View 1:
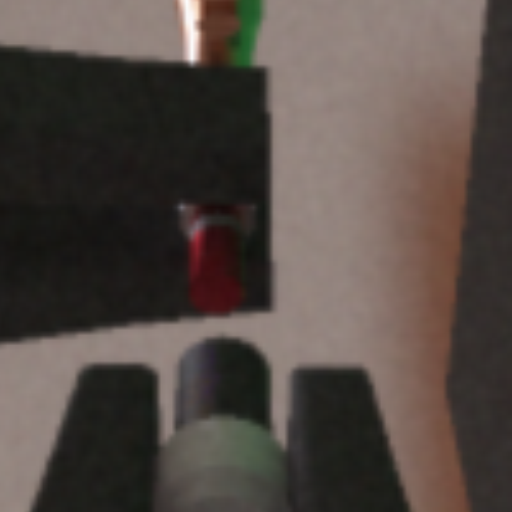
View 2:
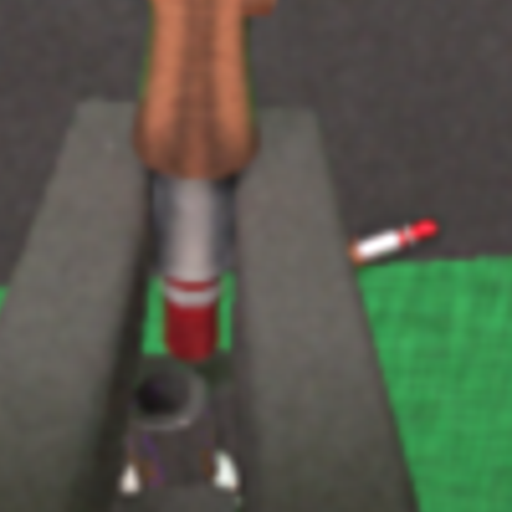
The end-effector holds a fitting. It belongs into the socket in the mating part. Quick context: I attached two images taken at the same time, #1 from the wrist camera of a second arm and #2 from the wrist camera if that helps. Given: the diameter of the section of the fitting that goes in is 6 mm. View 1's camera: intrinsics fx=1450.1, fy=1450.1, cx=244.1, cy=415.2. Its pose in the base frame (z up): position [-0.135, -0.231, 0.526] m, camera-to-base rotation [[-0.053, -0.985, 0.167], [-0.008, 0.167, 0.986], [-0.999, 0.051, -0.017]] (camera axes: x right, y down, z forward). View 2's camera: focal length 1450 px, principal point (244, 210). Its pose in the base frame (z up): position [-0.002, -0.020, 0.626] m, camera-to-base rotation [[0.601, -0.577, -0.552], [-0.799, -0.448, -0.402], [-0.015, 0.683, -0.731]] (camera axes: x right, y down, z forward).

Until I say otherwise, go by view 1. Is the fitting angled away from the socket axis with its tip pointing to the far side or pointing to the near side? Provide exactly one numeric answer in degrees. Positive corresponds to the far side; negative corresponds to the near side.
7

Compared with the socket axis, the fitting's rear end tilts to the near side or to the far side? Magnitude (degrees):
Near side, 7°

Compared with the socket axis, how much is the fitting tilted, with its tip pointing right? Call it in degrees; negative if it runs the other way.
0

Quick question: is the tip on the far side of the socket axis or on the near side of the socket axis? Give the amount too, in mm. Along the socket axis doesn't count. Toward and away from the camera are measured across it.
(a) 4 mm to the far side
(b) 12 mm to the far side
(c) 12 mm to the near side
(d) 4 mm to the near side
d
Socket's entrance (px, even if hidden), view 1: (223, 372)
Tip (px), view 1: (216, 294)
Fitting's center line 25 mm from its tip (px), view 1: (218, 154)
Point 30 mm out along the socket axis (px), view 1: (224, 221)
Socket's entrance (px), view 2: (162, 393)
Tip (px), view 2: (190, 341)
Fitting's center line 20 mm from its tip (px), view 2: (194, 193)
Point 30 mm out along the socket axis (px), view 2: (124, 179)
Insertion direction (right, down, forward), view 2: [0.08, 0.75, 0.65]
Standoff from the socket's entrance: 8 mm
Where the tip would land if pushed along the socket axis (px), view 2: (199, 396)
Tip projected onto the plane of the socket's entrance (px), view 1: (216, 341)

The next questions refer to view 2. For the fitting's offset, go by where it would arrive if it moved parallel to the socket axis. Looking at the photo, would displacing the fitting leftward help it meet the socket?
Yes

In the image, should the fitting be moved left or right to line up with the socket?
Left
